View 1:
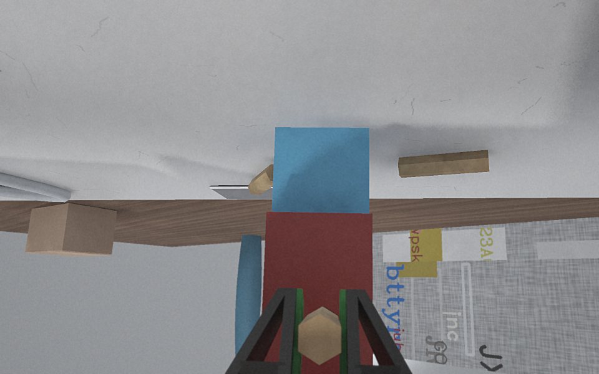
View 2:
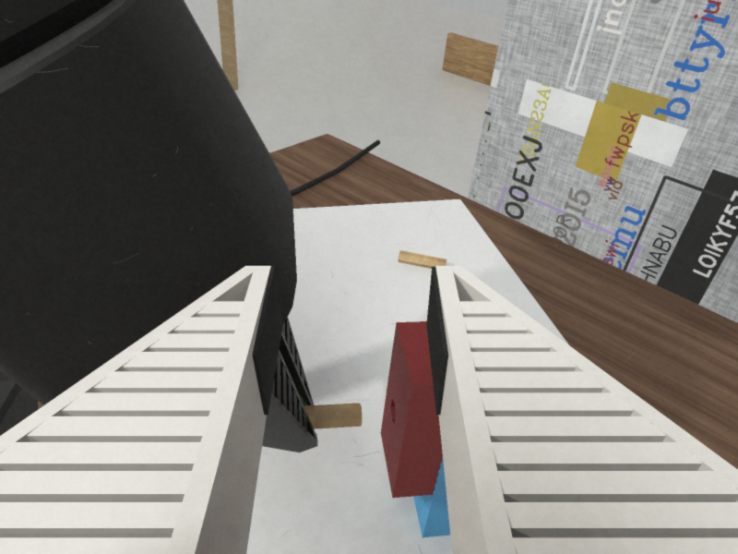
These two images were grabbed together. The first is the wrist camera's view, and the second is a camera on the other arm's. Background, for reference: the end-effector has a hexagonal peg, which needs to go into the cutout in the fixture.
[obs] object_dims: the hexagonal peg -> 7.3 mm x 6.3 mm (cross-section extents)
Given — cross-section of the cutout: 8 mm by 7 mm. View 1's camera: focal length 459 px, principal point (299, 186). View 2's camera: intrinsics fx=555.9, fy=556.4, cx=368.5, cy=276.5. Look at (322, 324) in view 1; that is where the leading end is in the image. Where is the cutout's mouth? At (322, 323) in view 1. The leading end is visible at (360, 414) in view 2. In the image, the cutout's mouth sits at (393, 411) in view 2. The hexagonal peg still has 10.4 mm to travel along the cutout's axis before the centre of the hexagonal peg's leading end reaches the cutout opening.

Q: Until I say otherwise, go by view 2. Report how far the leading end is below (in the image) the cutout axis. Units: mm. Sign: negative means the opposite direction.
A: +0.4
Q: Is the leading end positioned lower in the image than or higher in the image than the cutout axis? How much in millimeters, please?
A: 0.4 mm lower
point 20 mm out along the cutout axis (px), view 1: (321, 332)
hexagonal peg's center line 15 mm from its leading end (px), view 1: (321, 330)
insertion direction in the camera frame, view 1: [0.06, 0.22, 0.97]
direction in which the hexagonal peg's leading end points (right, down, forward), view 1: [0.06, 0.22, 0.97]
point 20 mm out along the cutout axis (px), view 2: (330, 414)
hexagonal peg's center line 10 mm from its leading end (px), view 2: (328, 416)
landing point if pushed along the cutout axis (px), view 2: (392, 412)
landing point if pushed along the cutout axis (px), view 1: (323, 320)
